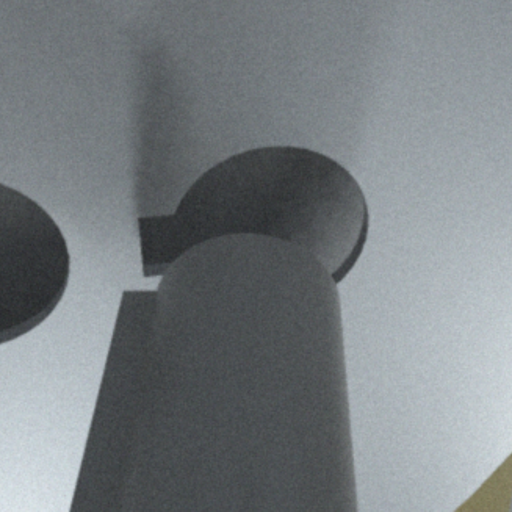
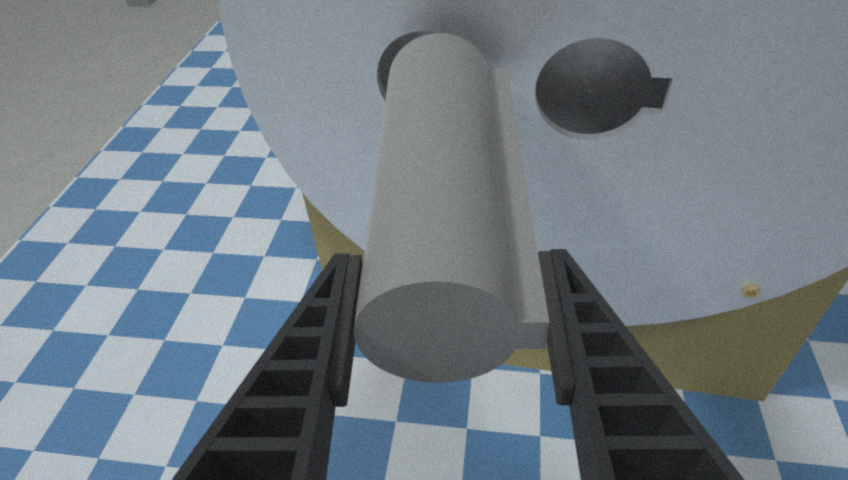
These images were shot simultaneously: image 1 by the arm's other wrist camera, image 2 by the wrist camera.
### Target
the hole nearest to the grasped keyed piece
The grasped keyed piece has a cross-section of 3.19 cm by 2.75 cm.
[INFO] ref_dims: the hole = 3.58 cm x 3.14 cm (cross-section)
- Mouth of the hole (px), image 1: (271, 234)
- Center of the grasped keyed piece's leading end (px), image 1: (247, 309)
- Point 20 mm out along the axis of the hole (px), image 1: (295, 316)
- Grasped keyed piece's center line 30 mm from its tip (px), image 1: (239, 473)
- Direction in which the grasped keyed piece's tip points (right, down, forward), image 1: [0.00, -0.49, 0.87]
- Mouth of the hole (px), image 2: (428, 83)
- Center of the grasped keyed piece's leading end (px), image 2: (439, 82)
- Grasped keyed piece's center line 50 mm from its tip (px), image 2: (438, 200)
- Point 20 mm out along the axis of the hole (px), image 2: (413, 120)
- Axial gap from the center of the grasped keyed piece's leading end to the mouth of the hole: 10 mm
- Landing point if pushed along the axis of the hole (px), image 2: (445, 64)
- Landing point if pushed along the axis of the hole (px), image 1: (238, 269)

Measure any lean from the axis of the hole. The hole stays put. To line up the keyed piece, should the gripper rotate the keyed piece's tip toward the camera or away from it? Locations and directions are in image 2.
Rotate the tip 4° toward the camera.

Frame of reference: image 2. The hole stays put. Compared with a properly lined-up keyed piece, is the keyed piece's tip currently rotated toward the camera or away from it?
The tip is rotated 4° away from the camera.

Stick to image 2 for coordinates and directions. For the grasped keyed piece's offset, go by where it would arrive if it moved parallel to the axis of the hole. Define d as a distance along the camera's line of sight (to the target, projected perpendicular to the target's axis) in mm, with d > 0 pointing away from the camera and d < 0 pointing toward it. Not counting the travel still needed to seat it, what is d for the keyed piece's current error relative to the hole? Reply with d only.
-7

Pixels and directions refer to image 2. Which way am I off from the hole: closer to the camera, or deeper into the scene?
Closer to the camera.

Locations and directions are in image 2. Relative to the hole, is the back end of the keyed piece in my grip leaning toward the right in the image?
Yes

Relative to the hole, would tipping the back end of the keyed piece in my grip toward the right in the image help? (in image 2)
No

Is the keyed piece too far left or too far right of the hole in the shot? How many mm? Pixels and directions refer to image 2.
Right, 3 mm

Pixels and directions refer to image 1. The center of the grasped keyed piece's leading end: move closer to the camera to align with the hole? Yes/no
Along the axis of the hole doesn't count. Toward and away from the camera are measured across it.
Yes

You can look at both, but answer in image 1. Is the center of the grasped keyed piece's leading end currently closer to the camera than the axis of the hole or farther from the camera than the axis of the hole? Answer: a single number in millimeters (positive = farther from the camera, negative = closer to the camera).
5
